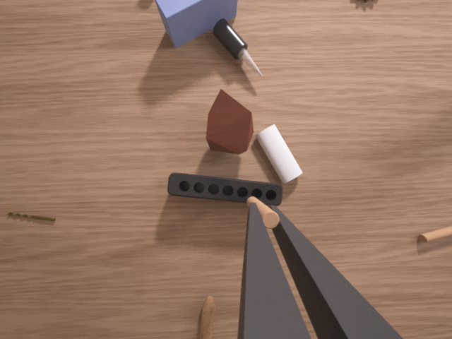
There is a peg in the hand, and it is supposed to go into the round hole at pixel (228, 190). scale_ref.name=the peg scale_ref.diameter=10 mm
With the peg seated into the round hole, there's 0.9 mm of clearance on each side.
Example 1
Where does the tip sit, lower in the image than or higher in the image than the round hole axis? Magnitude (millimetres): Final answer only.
7 mm lower
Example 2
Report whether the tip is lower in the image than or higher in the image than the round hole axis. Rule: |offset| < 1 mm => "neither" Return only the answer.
lower
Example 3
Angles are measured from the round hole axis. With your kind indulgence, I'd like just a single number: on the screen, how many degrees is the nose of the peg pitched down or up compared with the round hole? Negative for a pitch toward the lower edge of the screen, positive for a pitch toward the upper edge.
+2°
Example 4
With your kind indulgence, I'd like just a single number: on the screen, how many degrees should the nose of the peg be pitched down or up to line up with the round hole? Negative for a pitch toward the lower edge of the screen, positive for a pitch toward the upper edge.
-2°
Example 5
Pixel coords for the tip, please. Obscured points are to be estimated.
(252, 202)
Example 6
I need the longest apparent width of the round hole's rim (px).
11
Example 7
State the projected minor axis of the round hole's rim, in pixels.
11
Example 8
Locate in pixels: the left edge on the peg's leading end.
(247, 202)
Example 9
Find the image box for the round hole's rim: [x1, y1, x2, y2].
[222, 185, 233, 196]
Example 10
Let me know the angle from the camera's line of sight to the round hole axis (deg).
5
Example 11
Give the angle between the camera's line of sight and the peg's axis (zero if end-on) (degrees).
14
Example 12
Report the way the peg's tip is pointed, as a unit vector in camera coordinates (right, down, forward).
[-0.04, 0.00, 1.00]
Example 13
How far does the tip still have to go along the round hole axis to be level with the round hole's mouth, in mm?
Unclear from nearly end-on: probably 32 to 54 mm. A look from the side would settle it.
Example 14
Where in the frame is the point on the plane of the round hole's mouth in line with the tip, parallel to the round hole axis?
(246, 197)
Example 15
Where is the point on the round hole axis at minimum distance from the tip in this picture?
(230, 193)
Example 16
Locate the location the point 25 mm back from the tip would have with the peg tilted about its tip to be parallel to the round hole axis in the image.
(258, 206)
